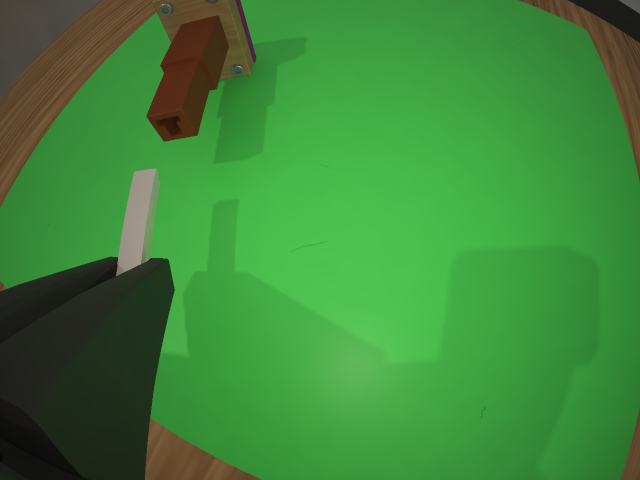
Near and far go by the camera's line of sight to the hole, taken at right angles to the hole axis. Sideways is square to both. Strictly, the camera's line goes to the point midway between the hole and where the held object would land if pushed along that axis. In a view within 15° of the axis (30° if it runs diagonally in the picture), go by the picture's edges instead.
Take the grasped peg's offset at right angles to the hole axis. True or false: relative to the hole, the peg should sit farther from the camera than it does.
False
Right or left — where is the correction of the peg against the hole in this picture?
Right
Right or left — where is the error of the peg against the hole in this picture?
Left
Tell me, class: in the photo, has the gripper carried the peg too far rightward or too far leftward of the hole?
It has carried it too far leftward.
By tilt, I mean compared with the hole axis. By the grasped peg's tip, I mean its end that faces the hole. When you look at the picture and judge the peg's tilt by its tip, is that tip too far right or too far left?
The tip is too far left.
